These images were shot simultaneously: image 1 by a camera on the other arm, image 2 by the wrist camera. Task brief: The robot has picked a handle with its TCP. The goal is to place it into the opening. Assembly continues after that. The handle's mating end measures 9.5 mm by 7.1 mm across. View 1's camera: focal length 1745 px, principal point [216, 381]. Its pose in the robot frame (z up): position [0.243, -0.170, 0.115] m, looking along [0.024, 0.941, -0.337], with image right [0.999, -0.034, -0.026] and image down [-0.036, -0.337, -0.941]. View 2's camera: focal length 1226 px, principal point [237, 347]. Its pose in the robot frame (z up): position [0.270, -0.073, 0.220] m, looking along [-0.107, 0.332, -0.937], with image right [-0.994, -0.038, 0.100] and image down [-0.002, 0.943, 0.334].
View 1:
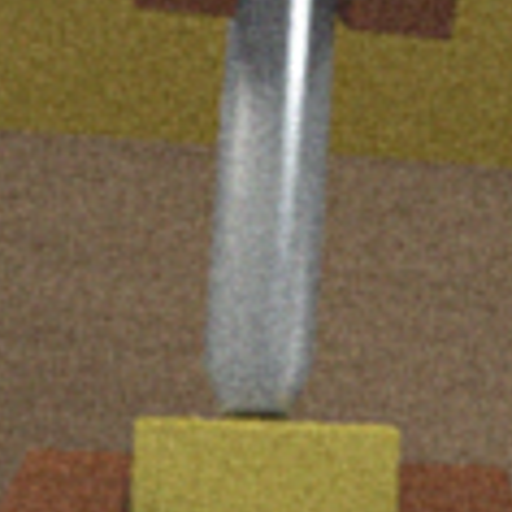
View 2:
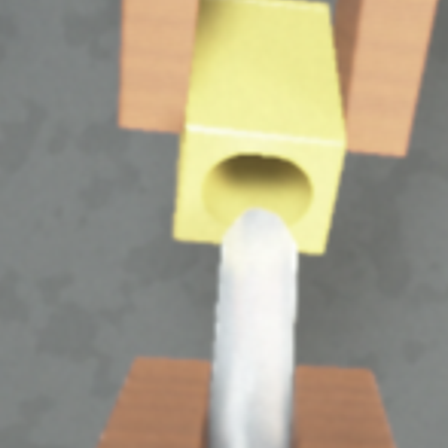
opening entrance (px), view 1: [266, 424]
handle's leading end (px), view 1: [254, 415]
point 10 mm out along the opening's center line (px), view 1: [271, 301]
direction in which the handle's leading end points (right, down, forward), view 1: [-0.07, 0.97, -0.24]
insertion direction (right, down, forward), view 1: [-0.04, 1.00, -0.05]
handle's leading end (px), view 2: [260, 221]
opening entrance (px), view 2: [257, 193]
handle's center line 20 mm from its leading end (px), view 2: [254, 342]
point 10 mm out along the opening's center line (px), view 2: [258, 239]
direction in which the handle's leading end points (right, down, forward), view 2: [0.05, -0.79, 0.61]
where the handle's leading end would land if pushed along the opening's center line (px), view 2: [260, 218]
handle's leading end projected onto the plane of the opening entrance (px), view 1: [254, 425]
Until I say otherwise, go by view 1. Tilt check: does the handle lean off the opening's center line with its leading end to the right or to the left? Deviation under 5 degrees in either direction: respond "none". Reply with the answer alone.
none
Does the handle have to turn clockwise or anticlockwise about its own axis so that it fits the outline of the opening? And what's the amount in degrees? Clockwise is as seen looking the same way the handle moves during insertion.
18 degrees anticlockwise
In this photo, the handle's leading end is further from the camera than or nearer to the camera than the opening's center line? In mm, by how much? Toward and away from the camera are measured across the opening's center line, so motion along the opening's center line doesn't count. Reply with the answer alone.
3.8 mm further
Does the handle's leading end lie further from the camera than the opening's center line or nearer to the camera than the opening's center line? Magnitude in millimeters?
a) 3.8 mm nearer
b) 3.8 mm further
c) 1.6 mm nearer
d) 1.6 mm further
b
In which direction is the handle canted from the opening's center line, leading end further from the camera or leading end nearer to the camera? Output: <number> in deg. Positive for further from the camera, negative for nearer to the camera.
-11
